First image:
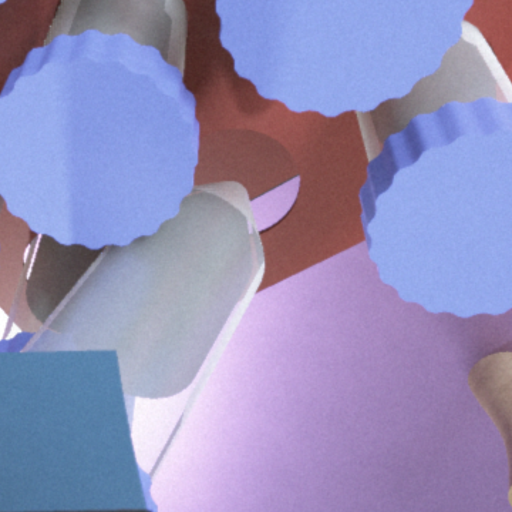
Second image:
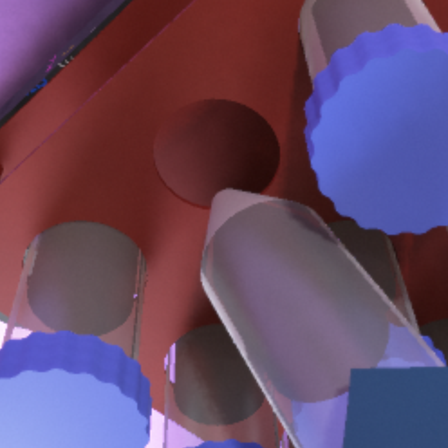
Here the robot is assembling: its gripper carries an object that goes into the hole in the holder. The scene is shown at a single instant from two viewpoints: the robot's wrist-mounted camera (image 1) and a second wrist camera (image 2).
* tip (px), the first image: x=232, y=195
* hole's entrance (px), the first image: x=234, y=185
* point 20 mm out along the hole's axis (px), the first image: x=235, y=235
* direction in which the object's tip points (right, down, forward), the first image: [0.45, -0.50, 0.74]
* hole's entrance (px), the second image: x=217, y=157
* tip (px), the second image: x=226, y=202
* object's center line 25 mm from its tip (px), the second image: x=269, y=263
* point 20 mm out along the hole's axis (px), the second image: x=219, y=202
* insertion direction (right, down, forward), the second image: [-0.18, -0.58, 0.80]
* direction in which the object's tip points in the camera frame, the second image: [-0.47, -0.53, 0.70]
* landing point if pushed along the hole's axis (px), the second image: x=225, y=175
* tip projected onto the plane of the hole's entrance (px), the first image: x=231, y=166

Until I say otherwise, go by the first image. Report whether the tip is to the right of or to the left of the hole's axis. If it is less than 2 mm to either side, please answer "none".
none

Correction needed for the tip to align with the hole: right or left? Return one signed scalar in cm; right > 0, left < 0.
0.1

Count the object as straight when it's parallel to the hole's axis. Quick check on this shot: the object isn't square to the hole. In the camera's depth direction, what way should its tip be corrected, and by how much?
Toward the camera, 3°

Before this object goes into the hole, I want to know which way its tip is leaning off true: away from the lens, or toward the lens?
Away from the lens

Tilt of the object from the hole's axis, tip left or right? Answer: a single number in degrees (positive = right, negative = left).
17

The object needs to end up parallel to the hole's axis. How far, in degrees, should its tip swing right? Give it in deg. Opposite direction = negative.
-17

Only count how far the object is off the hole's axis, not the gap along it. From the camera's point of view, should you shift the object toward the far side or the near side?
The far side

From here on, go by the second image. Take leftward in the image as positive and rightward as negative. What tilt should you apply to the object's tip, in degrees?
-18°

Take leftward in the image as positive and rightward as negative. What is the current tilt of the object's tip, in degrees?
18°
